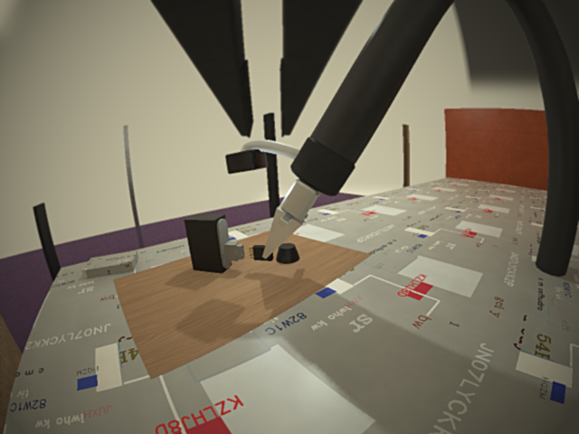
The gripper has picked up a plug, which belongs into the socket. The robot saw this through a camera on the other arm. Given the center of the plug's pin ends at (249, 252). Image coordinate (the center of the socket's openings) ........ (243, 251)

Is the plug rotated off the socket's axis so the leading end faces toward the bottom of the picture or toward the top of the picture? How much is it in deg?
0°
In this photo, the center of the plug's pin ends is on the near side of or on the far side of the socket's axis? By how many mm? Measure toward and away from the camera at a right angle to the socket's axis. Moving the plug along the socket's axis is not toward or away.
Hard to tell from this view: probably between 8.0 mm to the near side and 6.0 mm to the far side. A closer look or another angle would help.
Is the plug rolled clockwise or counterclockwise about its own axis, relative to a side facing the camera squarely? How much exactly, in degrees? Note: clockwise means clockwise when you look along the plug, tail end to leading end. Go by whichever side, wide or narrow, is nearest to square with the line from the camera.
Unclear from this view: probably between 4° counterclockwise and 46° counterclockwise. A closer look or another angle would help.
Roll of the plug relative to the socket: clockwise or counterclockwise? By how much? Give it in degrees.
Hard to tell from this view: somewhere between 6° clockwise and 35° counterclockwise. I'd look again from closer, or from another side.
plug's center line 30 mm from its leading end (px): (271, 253)
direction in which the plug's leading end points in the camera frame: [-0.97, 0.00, 0.24]
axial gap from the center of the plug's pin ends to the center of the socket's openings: 9.6 mm
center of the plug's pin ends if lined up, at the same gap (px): (249, 252)
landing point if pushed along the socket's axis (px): (243, 251)
